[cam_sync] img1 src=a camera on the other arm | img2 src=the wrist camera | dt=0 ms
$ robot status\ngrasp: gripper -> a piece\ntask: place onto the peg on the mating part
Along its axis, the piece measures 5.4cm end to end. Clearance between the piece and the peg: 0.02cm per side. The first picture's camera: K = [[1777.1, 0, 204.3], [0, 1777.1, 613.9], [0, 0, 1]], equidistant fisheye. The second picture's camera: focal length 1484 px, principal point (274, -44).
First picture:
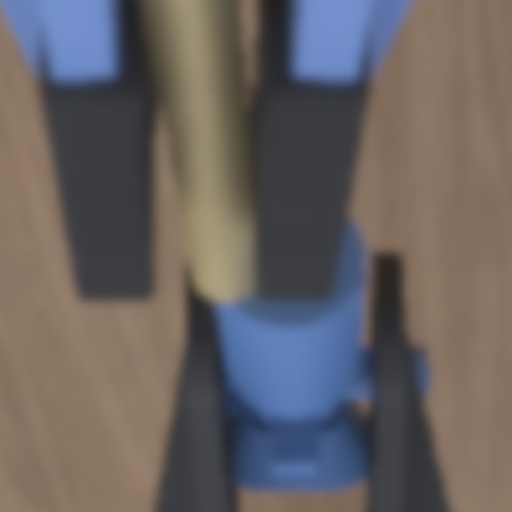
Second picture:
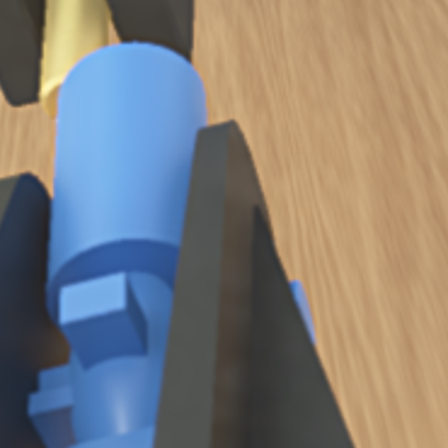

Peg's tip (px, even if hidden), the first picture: (227, 270)
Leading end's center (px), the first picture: (288, 257)
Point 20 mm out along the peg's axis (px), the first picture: (238, 351)
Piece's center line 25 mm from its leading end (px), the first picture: (293, 357)
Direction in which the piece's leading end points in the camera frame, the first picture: [-0.07, -0.21, -0.98]
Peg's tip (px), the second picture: (74, 102)
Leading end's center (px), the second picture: (132, 98)
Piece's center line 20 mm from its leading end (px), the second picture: (133, 261)
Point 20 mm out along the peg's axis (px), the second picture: (66, 266)
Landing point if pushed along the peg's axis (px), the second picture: (132, 97)
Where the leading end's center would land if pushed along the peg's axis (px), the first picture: (288, 256)
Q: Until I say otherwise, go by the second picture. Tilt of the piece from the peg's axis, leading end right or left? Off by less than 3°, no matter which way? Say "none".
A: none
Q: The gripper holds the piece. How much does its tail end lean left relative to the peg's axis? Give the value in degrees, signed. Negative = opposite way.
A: 0
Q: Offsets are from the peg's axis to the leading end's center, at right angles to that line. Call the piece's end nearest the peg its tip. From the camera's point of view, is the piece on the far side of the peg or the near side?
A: The near side
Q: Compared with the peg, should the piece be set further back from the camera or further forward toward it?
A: Further back
